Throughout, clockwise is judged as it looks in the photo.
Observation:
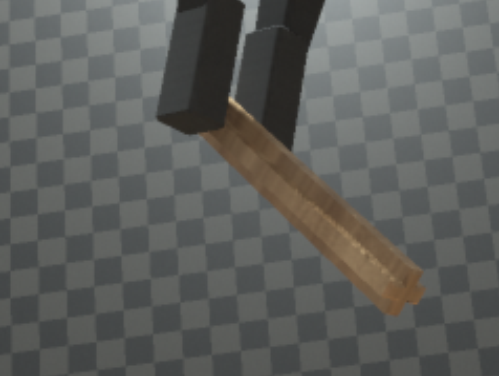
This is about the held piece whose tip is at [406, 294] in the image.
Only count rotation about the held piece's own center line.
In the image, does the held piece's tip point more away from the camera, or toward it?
toward
